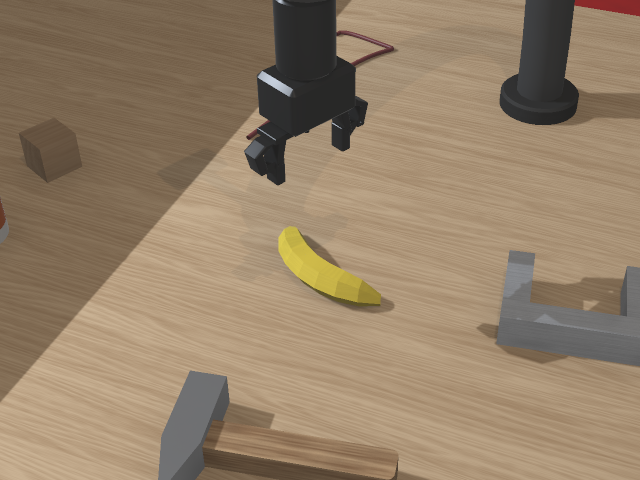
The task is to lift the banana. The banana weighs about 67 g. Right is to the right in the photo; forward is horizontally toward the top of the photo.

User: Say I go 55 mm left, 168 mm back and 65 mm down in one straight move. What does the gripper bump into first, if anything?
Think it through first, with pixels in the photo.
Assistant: Path of the gripper's tip: [309, 163] to [238, 357]
Height above the table: 135 mm to 70 mm
Nothing is in the way.
Answer: Nothing
